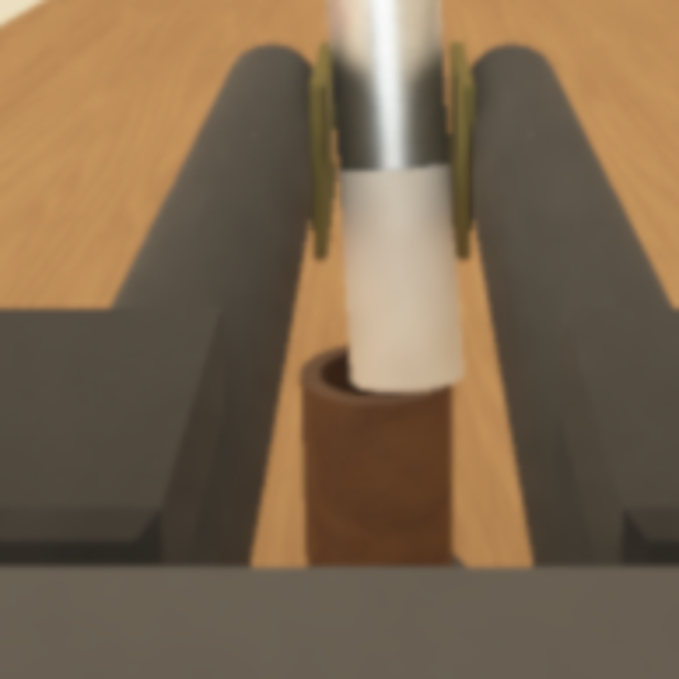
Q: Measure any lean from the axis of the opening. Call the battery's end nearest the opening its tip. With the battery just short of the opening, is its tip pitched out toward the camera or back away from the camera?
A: Out toward the camera
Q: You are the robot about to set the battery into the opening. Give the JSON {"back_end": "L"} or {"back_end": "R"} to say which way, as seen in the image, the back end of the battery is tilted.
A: {"back_end": "L"}
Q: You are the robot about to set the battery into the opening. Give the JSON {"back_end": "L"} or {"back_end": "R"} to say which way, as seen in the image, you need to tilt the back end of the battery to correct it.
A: {"back_end": "R"}
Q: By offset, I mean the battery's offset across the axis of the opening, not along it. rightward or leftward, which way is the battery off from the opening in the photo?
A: rightward
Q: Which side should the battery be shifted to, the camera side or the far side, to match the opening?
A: The far side, 27.9 mm.
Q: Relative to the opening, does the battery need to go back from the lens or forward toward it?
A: Back from the lens, 27.9 mm.
